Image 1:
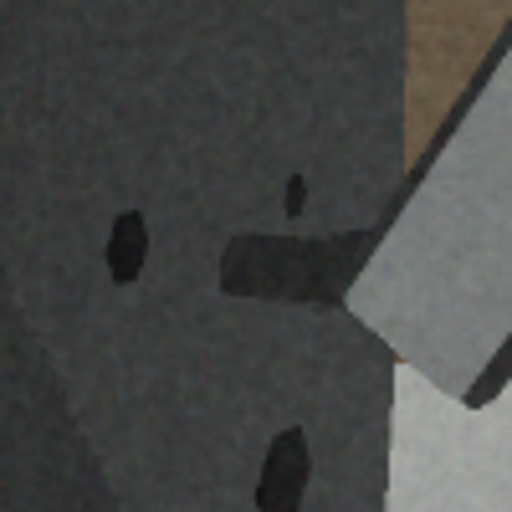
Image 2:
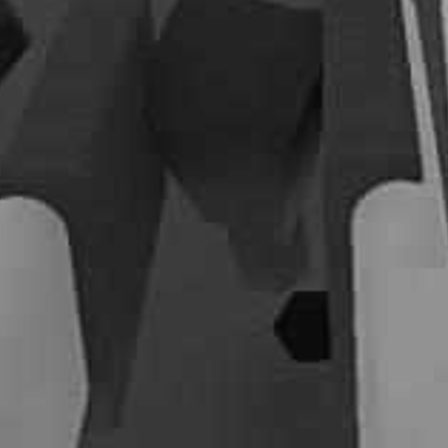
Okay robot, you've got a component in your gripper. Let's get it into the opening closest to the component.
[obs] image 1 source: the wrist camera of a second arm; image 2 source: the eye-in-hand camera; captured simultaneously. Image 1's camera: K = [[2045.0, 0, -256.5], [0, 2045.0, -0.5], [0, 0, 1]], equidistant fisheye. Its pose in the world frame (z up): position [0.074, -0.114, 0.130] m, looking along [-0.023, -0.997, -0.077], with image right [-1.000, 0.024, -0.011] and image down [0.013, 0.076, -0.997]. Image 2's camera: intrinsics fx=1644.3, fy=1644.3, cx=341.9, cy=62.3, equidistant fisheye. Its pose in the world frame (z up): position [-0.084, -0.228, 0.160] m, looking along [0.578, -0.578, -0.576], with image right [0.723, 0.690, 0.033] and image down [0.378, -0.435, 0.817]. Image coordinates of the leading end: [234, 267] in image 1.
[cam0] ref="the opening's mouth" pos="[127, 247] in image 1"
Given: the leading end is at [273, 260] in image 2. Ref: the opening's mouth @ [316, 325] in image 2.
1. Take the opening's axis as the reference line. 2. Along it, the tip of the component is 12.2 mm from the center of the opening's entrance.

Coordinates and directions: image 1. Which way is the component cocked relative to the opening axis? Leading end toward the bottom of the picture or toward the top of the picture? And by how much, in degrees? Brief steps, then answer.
Leading end at [234, 267]
10 mm back along its center line: [312, 273]
If it were straight, that would be at [312, 277]
The difference has a component of 4.6 px toward the top of the picture
At about 9.01 px/mm, that's 4.6 / 9.01 = 0.5 mm
Its rear end leans asin(0.5 / 10) = 3° that way, so its leading end points toward the bottom of the picture
So: Down, 3°

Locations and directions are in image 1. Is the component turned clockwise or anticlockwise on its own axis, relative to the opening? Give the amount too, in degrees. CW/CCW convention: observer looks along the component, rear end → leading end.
Clockwise, 22°

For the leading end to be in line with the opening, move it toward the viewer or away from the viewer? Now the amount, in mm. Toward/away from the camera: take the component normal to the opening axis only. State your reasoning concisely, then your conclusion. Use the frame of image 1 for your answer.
Image 1: leading end at [234, 267], opening at [127, 247]
Image 2: leading end at [273, 260], opening at [316, 325]
Let g be the gap along the axis, d the offset away from image 1's camera, and s the offset downward in image 1
s ≈ 0.6 mm
In image 1 it looks 12.5 mm out along the axis: 0.85 g + 0.52 d = 12.5
In image 2 it looks -3.7 mm across the axis (right is positive): -0.95 d + 0.3 s = -3.7
Solving: g = 12.2 mm, d = 4.1 mm
So: Toward, 4.1 mm

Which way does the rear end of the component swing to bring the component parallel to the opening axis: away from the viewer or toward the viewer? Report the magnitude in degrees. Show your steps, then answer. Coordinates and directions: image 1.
If it were straight, the component would be seen about 61° from end-on
It's seen about 62° from end-on
Its rear end leans 62 - 61 = 1° away from the viewer, so its leading end points toward the viewer
So: Toward, 1°
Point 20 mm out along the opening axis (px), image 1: [279, 267]
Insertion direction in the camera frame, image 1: [-0.73, -0.04, 0.68]
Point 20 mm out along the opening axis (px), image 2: [307, 234]
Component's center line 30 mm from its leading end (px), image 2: [241, 107]
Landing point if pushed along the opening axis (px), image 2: [281, 314]
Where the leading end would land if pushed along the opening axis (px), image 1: [144, 255]

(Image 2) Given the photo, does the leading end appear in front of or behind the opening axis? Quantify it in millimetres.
Behind, 1.9 mm

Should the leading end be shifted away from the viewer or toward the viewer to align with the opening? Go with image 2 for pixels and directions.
Toward
